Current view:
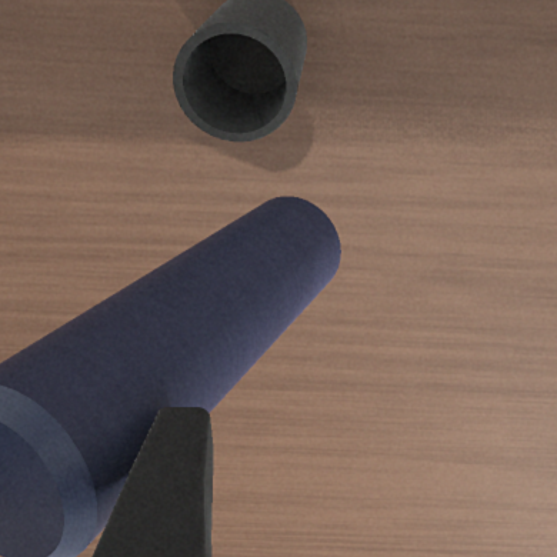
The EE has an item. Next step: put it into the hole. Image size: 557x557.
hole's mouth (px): (234, 85)
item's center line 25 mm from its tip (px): (234, 293)
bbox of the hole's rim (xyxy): [182, 33, 286, 133]
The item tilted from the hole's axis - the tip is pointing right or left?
right
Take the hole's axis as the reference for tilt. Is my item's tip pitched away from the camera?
Yes.
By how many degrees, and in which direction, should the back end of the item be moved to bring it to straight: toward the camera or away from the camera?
4°, away from the camera
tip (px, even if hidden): (296, 242)
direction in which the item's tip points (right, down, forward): [0.33, -0.24, 0.91]
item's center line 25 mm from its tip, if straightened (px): (285, 321)
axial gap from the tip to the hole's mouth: 13 mm
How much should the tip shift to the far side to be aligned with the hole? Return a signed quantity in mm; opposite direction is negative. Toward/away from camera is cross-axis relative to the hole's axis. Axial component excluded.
-23
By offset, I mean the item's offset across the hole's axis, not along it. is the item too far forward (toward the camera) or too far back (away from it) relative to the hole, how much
too far back, 23 mm
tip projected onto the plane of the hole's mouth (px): (300, 211)
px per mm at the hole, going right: 5.1
